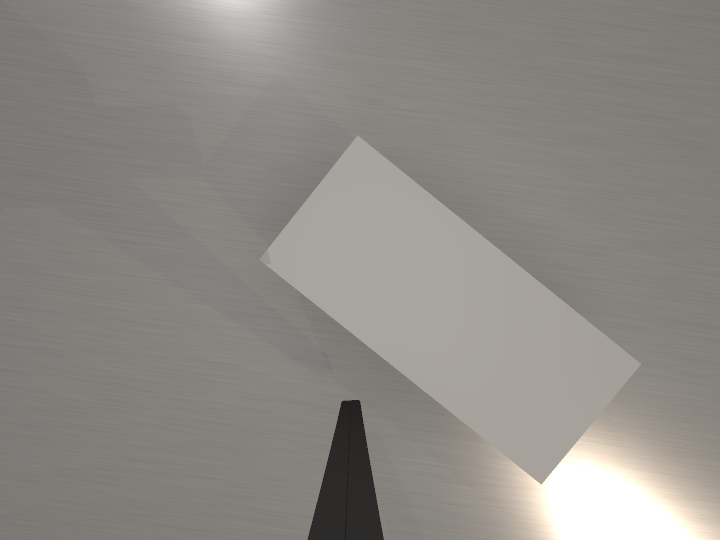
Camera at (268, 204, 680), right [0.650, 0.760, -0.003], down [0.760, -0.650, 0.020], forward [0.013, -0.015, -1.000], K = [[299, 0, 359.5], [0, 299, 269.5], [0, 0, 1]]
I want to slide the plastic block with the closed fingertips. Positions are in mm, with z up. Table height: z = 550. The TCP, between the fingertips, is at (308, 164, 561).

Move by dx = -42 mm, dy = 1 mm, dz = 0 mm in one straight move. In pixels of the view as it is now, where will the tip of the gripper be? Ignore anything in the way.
(284, 323)

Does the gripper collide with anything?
No
